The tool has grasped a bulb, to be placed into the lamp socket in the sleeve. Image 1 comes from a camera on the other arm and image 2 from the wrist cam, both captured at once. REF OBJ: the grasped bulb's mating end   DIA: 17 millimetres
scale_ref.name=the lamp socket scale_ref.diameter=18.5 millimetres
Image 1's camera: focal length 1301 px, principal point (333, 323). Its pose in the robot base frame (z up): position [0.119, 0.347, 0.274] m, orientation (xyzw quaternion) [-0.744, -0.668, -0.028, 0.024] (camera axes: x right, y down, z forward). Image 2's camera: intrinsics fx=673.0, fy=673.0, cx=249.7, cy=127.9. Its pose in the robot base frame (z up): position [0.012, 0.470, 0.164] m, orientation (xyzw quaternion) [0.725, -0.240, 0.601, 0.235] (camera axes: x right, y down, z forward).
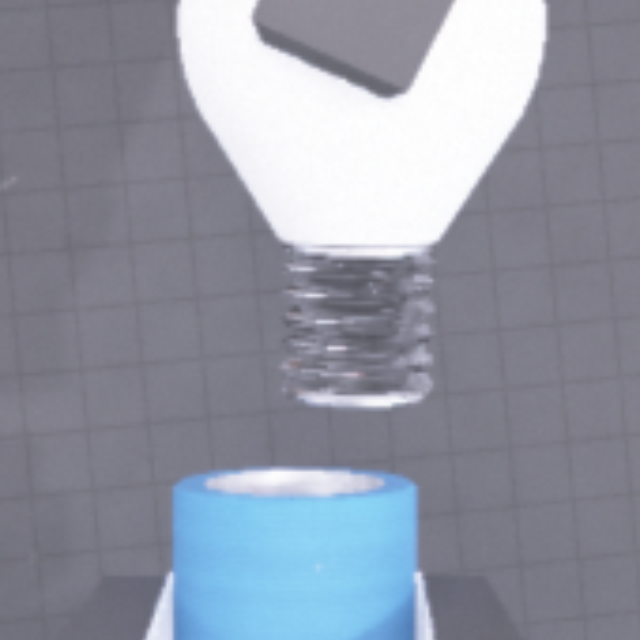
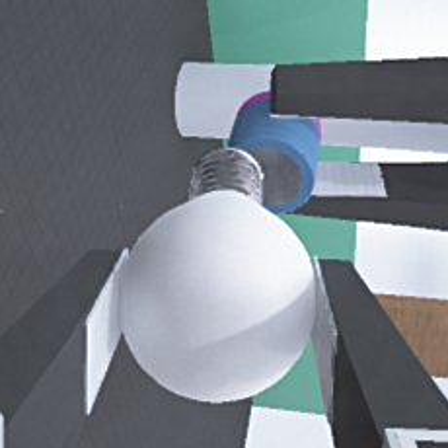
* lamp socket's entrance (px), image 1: (295, 482)
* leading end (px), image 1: (356, 393)
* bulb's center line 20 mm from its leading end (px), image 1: (358, 210)
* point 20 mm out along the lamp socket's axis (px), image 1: (295, 288)
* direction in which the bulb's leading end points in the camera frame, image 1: [-0.01, 0.99, 0.15]
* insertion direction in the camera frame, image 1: [0.00, 1.00, 0.01]
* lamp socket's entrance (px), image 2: (266, 177)
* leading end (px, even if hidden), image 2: (227, 174)
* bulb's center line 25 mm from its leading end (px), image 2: (222, 245)
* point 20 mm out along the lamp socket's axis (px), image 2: (254, 230)
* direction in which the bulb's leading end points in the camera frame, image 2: [0.02, -0.55, 0.84]
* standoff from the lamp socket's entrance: 9 mm
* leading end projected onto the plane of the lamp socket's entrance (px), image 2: (233, 153)
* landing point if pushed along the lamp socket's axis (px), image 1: (356, 471)
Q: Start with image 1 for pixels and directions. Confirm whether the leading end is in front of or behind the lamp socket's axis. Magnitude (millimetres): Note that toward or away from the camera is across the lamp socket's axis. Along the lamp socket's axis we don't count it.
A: 9 mm behind
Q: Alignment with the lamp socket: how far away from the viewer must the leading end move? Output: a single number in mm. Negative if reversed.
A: -9
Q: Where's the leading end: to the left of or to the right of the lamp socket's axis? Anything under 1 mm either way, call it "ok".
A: right
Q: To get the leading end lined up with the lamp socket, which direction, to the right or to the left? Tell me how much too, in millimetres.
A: 7 mm left
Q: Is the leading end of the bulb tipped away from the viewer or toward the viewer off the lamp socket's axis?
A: away
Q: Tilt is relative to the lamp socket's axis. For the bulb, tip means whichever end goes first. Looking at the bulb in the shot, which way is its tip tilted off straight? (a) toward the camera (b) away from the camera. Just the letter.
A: b
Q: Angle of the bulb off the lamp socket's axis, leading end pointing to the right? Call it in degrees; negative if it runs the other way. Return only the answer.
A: 0
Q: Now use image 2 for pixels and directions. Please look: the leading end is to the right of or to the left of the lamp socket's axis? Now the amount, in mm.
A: 10 mm left
